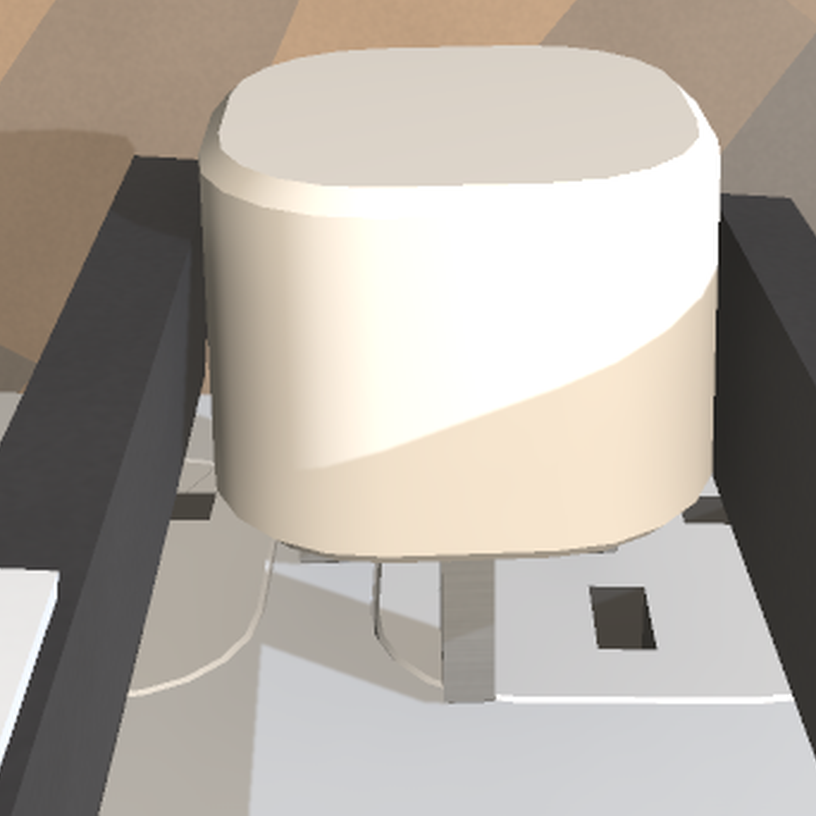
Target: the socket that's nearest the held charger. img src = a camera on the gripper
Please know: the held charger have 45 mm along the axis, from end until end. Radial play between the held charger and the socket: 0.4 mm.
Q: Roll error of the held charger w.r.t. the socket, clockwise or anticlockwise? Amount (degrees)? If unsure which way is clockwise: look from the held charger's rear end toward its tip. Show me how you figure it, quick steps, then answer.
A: Across its tip, its midline runs from (294, 620) to (630, 607)
Matched to the socket, that would run from (295, 616) to (631, 611)
So it's rolled about 2° anticlockwise
Final answer: Anticlockwise, 2 deg

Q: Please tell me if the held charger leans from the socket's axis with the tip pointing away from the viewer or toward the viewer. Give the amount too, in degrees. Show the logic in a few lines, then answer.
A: If it were straight, the held charger would be seen about 56° from end-on
It's seen about 55° from end-on
Its rear end leans 56 - 55 = 1° toward the viewer, so its tip points away from the viewer
Final answer: Away, 1 deg

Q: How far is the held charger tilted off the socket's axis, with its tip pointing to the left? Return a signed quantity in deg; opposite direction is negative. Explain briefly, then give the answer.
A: Tip at (463, 614)
30 mm back along its center line: (459, 284)
If it were straight, that would be at (469, 279)
The difference has a component of 8.9 px to the left
At about 12.45 px/mm, that's 8.9 / 12.45 = 0.7 mm
Its rear end leans asin(0.7 / 30) = 1° that way, so its tip points to the right
Final answer: -1

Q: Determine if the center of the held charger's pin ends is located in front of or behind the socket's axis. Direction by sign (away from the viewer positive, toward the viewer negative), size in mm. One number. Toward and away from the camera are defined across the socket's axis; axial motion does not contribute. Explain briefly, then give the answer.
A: Tip at (463, 614), socket at (613, 566)
Gap along the axis ≈ 0.5 mm
Pushed straight in, it lands at (463, 619)
Its miss has a component of 60.2 px toward the viewer
Scale that way ≈ 6.74 px/mm
Offset = 60.2 / 6.74 = 8.9 mm
Final answer: -8.9

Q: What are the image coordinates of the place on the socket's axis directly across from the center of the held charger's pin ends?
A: (613, 561)
